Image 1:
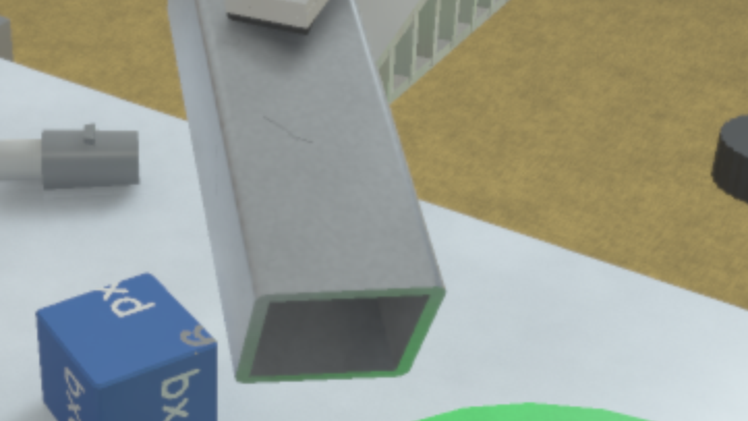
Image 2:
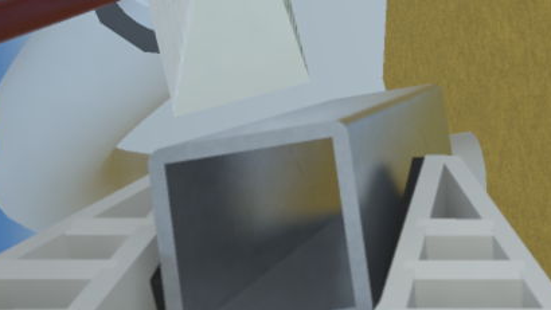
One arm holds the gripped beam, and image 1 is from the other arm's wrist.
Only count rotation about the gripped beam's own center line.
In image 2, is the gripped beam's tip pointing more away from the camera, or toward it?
Away
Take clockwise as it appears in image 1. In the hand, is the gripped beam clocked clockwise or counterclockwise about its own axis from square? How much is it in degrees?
Clockwise, 10°
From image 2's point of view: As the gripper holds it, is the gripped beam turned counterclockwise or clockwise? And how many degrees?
Counterclockwise, 10°
